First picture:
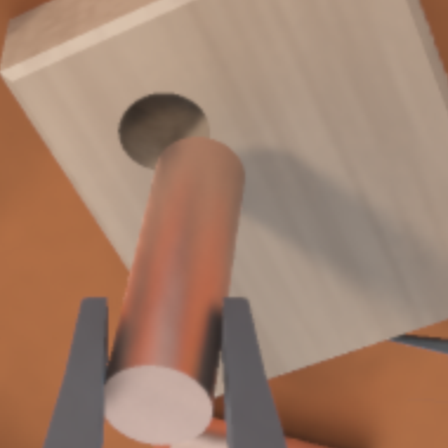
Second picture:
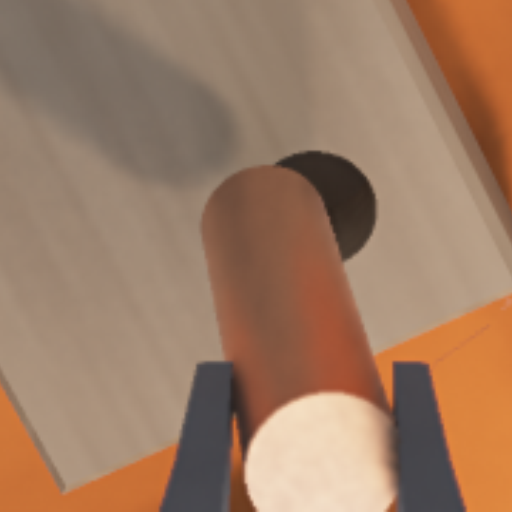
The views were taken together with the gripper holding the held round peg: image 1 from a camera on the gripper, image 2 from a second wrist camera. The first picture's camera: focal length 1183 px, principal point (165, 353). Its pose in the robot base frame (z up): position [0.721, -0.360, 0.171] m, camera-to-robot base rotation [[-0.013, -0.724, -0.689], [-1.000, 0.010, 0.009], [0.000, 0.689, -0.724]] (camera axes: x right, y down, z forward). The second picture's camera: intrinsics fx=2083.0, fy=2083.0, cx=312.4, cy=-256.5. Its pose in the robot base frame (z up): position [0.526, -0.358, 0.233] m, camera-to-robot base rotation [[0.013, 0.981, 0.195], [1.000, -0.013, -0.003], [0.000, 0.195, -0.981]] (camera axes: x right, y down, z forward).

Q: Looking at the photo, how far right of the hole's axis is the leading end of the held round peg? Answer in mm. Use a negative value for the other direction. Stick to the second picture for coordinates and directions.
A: -5.4
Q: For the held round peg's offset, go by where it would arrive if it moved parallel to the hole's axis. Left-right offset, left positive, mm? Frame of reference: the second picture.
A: 5.4 mm
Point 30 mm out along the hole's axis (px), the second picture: (314, 339)
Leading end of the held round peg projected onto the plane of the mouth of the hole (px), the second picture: (265, 192)
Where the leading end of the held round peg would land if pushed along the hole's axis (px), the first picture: (199, 144)
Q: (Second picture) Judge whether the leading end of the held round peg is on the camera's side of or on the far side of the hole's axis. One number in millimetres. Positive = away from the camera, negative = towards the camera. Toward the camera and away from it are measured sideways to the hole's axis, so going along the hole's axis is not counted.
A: -1.9
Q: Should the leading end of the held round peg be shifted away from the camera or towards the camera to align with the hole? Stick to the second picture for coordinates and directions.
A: Away
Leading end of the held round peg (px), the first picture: (200, 175)
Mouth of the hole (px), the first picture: (164, 132)
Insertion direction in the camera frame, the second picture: [0.00, -0.20, 0.98]
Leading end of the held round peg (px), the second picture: (263, 224)
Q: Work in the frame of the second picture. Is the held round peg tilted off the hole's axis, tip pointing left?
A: Yes
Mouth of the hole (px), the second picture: (314, 210)
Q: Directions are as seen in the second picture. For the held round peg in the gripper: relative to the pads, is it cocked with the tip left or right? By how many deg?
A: 7° left
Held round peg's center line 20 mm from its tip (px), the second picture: (285, 311)
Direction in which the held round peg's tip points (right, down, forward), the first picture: [0.13, -0.68, 0.72]
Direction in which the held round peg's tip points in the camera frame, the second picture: [-0.13, -0.20, 0.97]
